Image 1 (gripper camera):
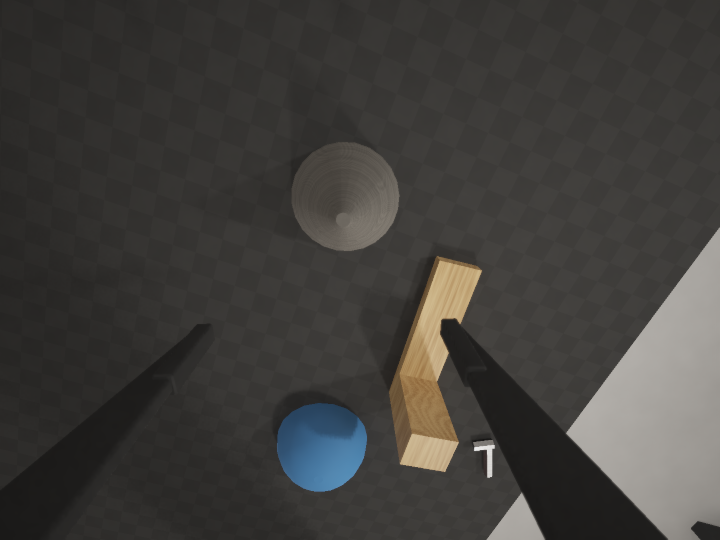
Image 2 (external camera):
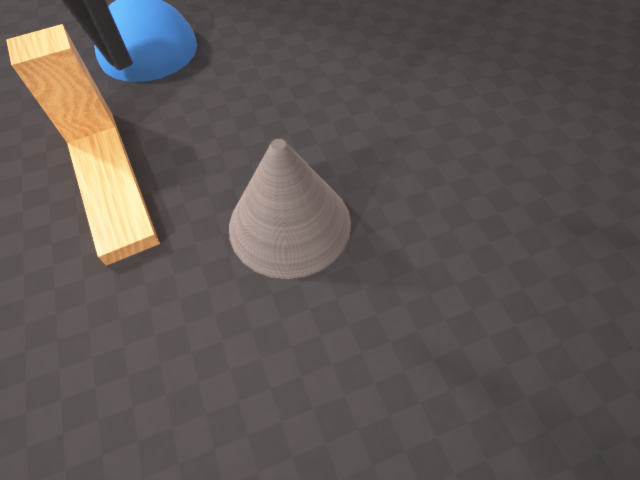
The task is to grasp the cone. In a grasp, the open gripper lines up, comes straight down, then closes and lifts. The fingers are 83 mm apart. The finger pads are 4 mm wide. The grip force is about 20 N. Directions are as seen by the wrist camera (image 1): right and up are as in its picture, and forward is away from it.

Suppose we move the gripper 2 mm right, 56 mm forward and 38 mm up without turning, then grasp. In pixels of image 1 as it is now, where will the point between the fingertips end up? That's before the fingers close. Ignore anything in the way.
(342, 238)

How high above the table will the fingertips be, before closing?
38 mm

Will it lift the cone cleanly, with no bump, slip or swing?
No.

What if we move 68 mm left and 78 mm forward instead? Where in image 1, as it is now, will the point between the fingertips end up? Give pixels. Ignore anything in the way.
(227, 306)
